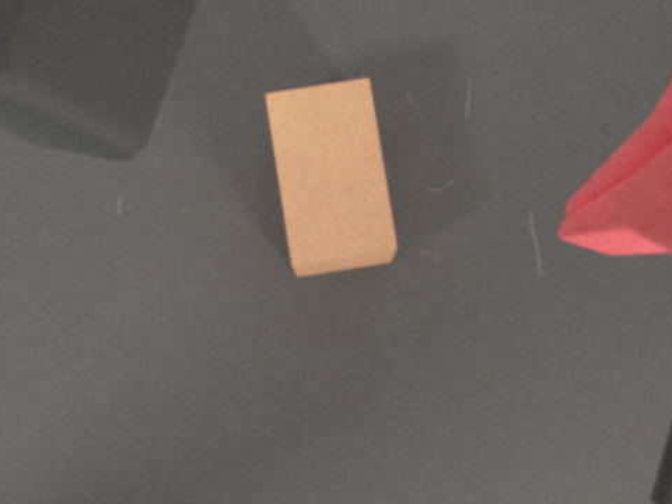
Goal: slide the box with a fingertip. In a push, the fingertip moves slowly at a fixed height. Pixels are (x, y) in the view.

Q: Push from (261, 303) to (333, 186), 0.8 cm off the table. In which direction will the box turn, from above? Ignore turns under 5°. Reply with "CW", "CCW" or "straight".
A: CCW
